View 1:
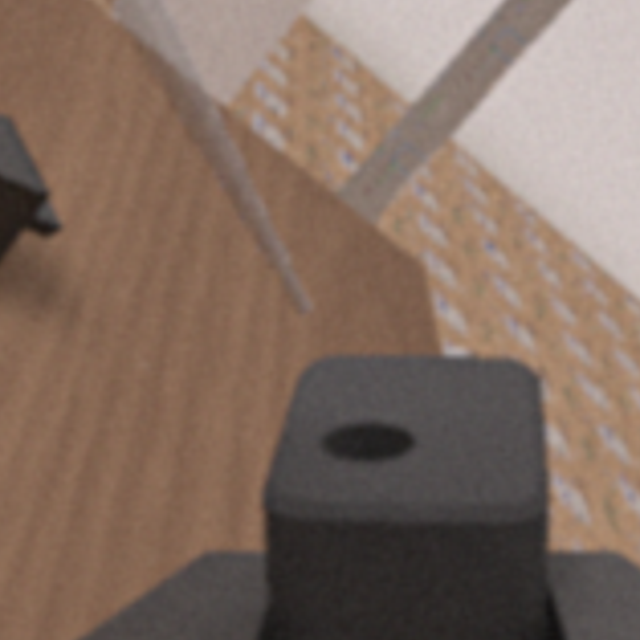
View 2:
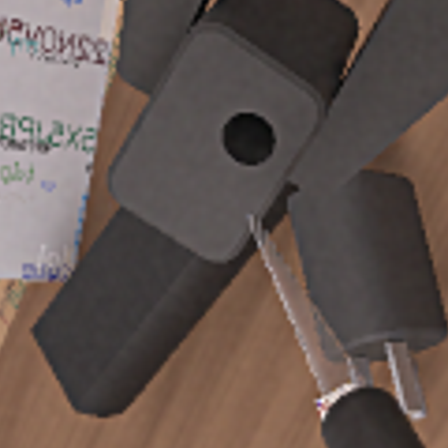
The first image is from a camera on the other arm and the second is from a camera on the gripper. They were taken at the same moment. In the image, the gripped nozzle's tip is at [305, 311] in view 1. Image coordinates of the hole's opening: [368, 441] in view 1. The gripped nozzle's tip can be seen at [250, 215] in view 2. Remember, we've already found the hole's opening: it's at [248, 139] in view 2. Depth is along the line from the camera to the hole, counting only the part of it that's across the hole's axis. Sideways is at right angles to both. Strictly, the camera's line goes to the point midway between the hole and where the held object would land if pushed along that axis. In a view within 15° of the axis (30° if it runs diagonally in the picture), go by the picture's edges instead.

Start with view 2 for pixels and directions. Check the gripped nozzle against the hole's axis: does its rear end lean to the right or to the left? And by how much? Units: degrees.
Right, 24°

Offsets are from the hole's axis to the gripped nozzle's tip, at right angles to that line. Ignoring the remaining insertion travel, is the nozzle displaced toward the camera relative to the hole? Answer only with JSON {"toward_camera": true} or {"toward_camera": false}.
{"toward_camera": false}

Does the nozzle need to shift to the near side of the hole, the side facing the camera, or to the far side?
near
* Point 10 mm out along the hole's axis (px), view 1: [366, 327]
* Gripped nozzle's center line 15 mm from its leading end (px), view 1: [219, 153]
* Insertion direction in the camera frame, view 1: [0.00, 0.90, 0.44]
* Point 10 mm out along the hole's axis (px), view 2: [236, 161]
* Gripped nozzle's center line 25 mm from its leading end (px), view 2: [298, 305]
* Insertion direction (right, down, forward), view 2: [0.02, -0.51, 0.86]
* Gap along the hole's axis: 9 mm
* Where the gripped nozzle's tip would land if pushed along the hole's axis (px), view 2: [260, 193]
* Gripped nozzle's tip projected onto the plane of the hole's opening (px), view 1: [309, 410]

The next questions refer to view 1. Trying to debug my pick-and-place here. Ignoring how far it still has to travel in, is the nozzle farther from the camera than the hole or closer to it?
Farther

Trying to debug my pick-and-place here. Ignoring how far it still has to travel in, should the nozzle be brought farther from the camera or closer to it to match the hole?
Closer
